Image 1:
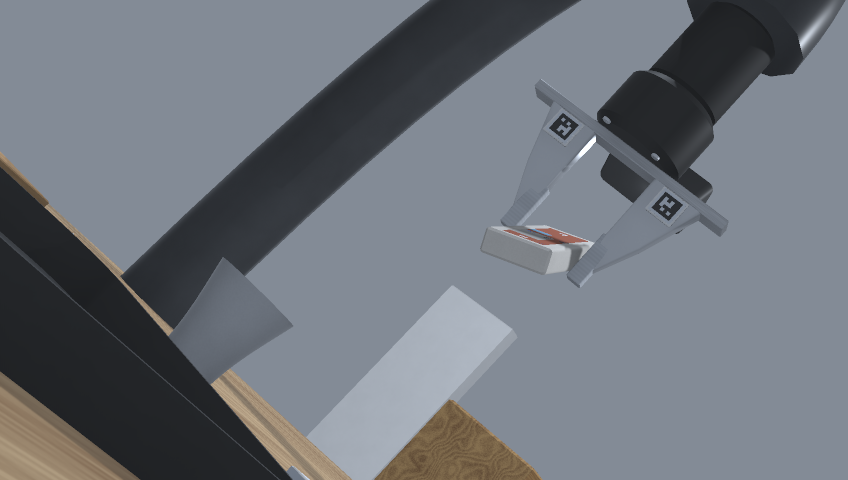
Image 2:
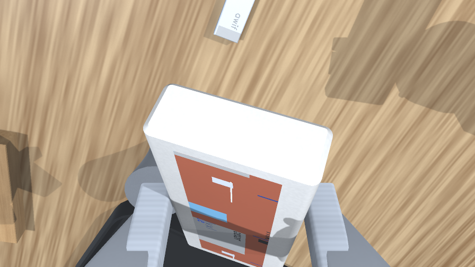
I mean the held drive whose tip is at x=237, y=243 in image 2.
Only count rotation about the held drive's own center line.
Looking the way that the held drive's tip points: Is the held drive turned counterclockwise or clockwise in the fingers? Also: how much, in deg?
19.0° clockwise

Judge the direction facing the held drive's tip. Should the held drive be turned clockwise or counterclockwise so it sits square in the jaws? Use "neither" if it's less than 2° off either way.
Clockwise

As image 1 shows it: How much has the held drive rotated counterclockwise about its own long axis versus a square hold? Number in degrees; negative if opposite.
19.0

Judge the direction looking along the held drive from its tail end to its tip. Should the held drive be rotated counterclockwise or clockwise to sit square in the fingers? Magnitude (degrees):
19.0° counterclockwise
